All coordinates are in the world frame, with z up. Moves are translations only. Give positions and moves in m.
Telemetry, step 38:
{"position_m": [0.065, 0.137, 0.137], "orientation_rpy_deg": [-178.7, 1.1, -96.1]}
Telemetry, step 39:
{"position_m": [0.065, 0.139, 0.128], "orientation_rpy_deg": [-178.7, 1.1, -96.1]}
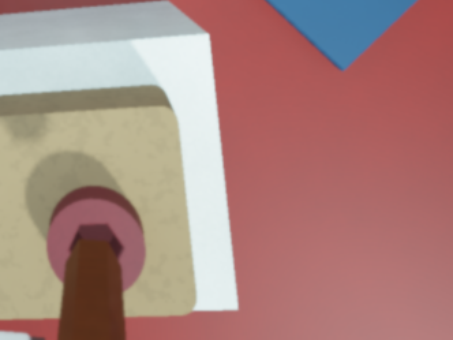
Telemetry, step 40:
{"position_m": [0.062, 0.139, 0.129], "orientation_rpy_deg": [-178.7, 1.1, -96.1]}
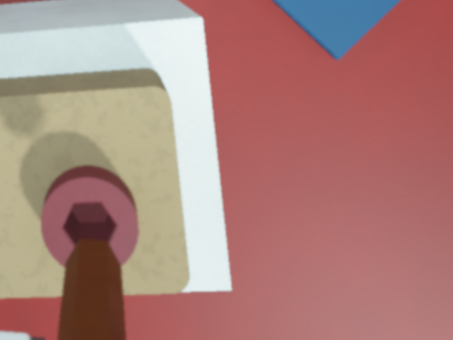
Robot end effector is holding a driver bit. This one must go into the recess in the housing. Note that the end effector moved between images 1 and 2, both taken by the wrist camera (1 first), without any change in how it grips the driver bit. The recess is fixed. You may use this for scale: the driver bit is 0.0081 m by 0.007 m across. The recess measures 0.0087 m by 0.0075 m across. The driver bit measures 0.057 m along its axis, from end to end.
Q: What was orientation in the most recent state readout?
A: [-178.7, 1.1, -96.1]
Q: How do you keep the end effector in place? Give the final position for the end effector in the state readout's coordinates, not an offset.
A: [0.062, 0.139, 0.129]
